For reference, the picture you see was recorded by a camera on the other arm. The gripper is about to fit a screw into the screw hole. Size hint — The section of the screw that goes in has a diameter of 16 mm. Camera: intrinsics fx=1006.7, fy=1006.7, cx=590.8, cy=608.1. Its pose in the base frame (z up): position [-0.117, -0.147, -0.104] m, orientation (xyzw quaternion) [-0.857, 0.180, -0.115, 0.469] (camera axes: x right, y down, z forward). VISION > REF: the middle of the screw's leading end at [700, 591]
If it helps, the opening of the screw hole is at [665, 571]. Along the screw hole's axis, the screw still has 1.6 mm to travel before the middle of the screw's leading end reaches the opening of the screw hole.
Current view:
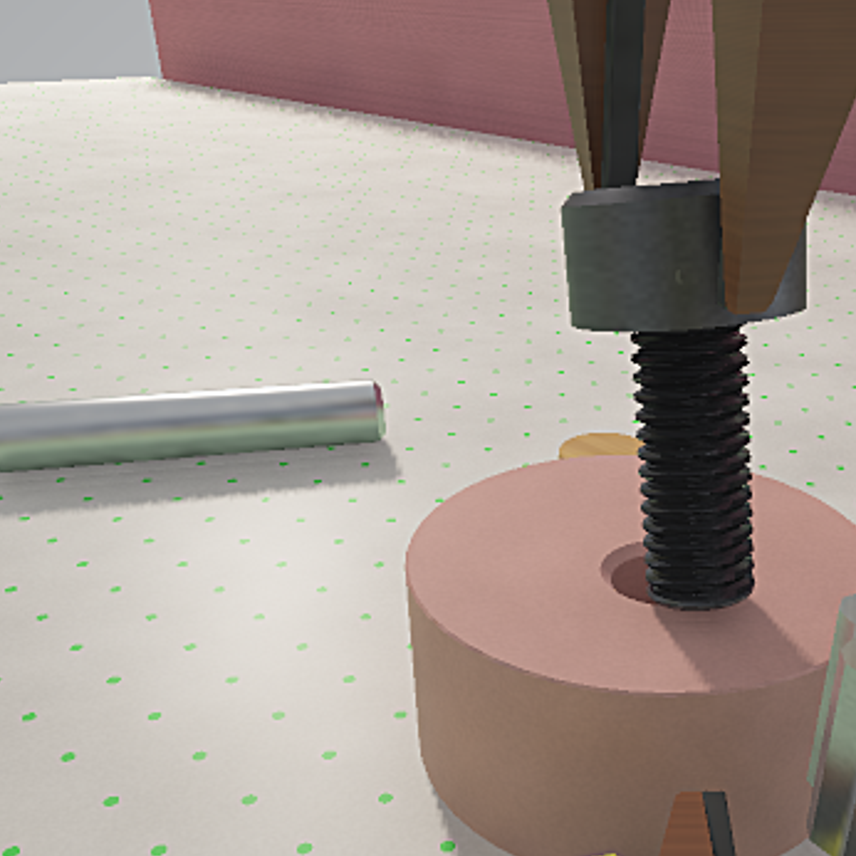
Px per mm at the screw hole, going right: 6.6
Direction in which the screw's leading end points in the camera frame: [0.08, 0.92, 0.38]
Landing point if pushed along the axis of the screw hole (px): [699, 601]
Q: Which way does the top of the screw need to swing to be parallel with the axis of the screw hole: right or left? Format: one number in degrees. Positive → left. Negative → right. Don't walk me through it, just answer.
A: -8
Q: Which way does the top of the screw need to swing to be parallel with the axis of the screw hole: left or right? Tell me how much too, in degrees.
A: 8° right
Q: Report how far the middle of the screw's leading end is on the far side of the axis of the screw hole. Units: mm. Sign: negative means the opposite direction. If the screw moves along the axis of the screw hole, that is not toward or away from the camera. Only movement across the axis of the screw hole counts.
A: -8
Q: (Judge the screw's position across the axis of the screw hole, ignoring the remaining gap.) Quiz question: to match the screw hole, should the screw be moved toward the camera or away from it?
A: Away from it
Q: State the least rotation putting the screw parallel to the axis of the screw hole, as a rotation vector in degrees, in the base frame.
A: [12, 2, 0]
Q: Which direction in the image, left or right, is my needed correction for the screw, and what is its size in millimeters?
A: Left, 5 mm
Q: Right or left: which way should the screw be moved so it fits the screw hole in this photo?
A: left
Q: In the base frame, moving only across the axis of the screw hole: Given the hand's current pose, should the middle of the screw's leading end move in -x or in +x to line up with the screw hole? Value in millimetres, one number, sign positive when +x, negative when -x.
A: -1
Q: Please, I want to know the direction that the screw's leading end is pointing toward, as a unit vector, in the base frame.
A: [0.03, -0.20, -0.98]
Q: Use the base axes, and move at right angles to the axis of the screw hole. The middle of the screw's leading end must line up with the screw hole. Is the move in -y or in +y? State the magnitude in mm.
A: 9 mm +y
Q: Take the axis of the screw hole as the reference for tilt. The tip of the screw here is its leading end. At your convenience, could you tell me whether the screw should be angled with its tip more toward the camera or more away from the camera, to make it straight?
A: Away
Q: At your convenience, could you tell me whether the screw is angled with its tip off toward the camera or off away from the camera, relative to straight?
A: Toward
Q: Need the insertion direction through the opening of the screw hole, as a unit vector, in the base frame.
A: [0.00, 0.00, -1.00]
